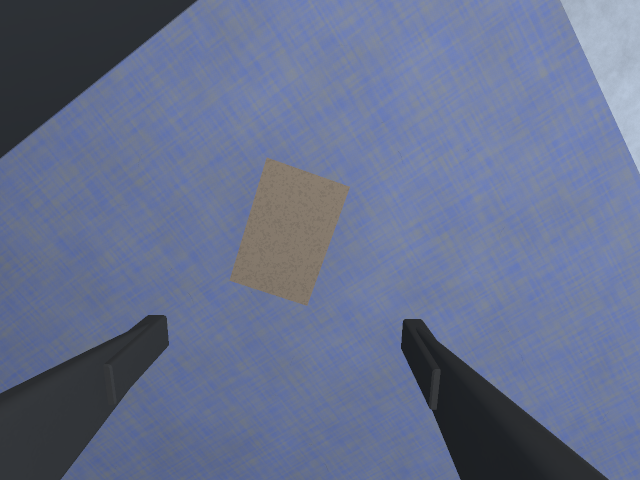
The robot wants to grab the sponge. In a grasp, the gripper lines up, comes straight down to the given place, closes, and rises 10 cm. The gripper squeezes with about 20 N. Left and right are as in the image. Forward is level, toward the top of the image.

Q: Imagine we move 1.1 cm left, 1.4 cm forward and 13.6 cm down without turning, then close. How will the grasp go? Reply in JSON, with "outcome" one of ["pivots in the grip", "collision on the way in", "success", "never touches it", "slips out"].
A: {"outcome": "success"}

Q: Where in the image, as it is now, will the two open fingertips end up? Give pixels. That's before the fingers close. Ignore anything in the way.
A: [232, 235] and [347, 237]

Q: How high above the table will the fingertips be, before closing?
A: 0.8 cm

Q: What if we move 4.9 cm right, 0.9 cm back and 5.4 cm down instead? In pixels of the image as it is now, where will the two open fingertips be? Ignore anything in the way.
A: [297, 300] and [460, 302]

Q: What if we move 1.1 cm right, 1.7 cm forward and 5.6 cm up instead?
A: [90, 379] and [517, 386]
